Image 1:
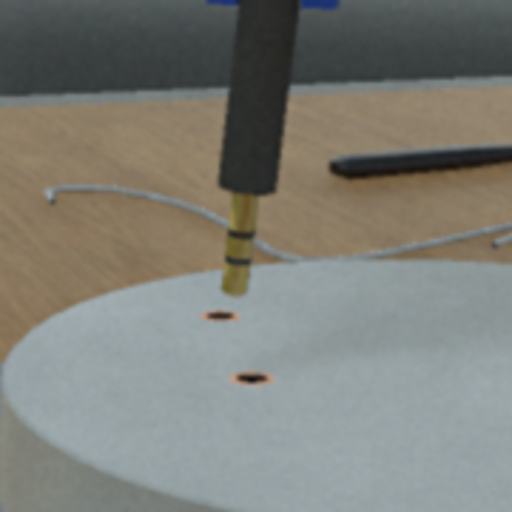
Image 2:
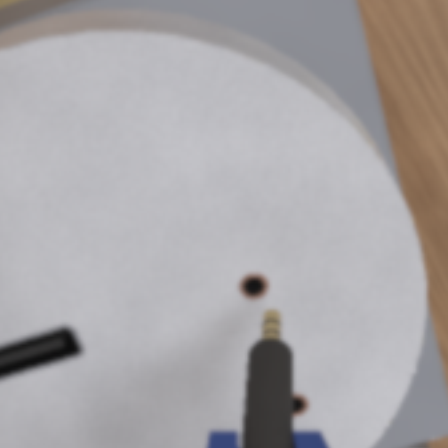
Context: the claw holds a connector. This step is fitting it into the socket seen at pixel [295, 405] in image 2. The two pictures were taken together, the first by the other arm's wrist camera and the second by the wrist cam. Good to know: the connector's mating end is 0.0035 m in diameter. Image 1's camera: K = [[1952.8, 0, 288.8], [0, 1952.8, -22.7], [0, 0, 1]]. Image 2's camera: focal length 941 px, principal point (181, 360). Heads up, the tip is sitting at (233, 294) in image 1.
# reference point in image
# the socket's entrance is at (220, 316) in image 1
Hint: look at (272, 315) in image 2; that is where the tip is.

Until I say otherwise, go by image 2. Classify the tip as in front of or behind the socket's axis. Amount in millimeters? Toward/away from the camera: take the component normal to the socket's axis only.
28.5 mm in front
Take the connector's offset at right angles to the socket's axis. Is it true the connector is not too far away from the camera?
Yes
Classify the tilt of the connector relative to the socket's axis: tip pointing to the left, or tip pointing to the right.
right
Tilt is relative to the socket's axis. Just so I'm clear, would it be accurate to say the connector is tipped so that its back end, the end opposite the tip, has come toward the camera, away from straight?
Yes
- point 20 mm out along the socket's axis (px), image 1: (223, 178)
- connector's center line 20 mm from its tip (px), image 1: (252, 141)
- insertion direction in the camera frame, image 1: [-0.03, 0.99, 0.10]
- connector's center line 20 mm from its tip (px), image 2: (269, 376)
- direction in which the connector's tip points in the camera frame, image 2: [0.10, -0.53, 0.84]
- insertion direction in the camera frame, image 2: [0.00, -0.54, 0.84]
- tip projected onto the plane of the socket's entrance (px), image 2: (267, 287)
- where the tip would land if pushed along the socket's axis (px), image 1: (231, 377)
